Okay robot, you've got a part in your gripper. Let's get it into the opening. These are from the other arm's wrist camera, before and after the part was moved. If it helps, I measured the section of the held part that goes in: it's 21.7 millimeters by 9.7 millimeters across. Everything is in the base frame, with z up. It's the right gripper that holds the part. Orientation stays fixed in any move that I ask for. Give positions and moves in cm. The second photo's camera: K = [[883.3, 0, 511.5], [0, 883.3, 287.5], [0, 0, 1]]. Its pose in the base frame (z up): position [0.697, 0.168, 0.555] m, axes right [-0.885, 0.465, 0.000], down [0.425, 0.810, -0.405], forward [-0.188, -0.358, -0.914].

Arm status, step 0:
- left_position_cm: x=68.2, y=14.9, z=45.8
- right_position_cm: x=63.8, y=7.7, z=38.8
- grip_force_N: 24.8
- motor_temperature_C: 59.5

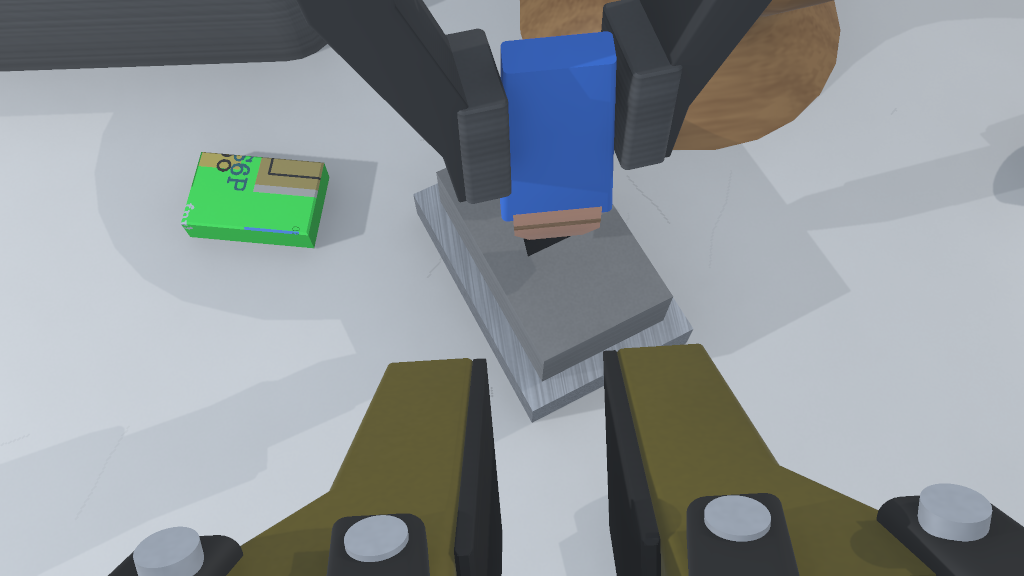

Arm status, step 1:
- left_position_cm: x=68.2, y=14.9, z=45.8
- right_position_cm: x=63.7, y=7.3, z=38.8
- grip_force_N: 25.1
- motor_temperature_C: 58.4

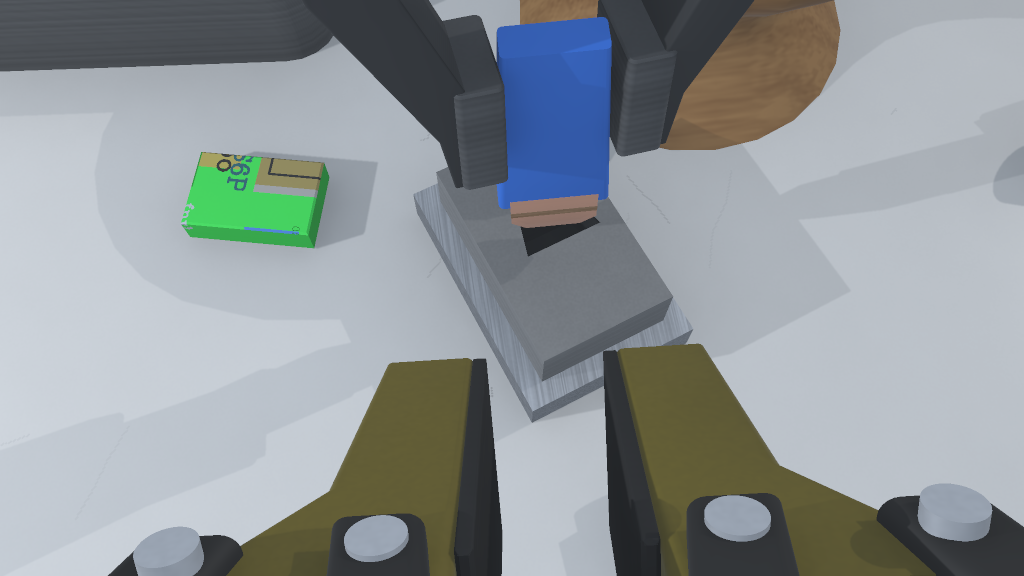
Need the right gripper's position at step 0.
x=63.8, y=7.7, z=38.8
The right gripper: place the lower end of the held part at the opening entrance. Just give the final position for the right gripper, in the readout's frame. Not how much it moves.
x=63.5, y=7.2, z=37.9
